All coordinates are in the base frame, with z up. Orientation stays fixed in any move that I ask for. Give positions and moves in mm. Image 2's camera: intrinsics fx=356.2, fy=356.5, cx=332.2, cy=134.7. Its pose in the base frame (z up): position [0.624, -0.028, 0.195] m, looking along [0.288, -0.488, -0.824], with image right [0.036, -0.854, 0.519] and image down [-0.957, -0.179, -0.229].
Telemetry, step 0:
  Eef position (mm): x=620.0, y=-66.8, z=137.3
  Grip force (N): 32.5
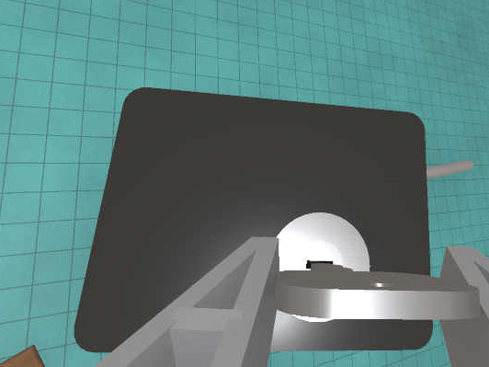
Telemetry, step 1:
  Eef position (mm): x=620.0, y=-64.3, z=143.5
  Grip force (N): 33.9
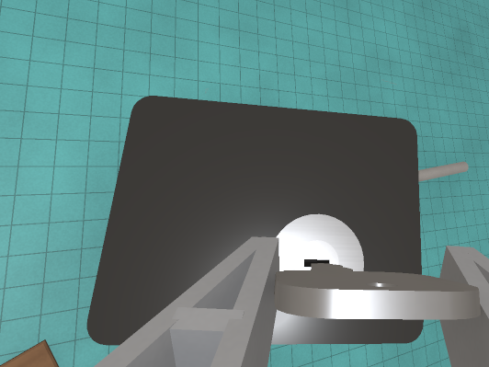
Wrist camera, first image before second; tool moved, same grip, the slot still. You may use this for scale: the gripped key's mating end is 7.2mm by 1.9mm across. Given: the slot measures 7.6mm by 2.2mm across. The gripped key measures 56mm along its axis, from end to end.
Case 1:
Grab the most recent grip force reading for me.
33.9 N
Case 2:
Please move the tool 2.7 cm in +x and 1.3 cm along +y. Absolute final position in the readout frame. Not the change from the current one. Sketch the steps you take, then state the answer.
Now at x=620.0, y=-64.3, z=143.5
Move by x=27.0, y=13.0, z=0.0
x: 620.0 + 27.0 = 647.0
y: -64.3 + 13.0 = -51.3
z: 143.5 + 0.0 = 143.5
Answer: x=647.0, y=-51.3, z=143.5
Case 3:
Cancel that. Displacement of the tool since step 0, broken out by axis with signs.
x=0.0, y=2.5, z=6.2
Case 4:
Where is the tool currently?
x=620.0, y=-64.3, z=143.5
